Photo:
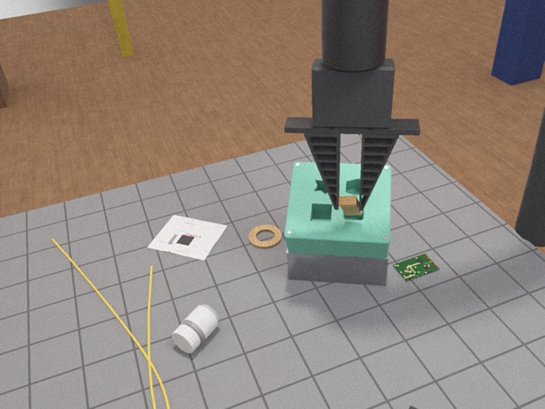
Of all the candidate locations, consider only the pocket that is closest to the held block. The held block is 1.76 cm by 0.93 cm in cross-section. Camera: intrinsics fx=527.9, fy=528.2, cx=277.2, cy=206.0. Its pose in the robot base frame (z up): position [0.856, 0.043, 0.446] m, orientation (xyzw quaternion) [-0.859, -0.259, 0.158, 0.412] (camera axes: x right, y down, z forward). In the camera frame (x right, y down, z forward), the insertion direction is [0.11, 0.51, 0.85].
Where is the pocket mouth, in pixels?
x=353, y=214
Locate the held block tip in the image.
x=353, y=211
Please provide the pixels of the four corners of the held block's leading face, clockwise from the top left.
x=345, y=207, x=361, y=206, x=361, y=214, x=345, y=215
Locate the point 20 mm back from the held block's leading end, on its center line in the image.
x=350, y=205
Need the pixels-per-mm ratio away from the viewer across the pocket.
0.8
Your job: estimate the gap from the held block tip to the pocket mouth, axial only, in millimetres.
15.6
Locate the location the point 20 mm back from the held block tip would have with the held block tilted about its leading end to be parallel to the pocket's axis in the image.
x=354, y=201
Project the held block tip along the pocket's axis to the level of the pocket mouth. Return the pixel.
x=353, y=218
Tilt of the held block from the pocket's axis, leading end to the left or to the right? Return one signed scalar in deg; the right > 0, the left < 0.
10.1
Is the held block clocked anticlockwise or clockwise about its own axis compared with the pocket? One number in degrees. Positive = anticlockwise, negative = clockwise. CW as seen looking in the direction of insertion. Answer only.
0.4
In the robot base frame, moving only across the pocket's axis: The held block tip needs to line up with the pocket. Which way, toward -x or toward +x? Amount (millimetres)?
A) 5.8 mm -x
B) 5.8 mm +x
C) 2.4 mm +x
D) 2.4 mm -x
D
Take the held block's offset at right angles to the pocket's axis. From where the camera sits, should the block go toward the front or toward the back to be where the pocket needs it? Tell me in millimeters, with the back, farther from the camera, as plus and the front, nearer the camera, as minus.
+5.4 mm
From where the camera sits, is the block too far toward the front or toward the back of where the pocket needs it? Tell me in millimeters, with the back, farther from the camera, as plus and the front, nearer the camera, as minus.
-5.4 mm
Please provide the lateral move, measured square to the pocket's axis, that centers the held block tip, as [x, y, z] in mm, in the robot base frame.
[-2.4, 4.5, 2.0]
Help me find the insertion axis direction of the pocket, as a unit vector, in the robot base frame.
[-0.16, 0.32, -0.93]
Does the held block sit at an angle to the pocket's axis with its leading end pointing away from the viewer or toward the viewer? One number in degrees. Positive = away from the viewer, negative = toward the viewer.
13.8
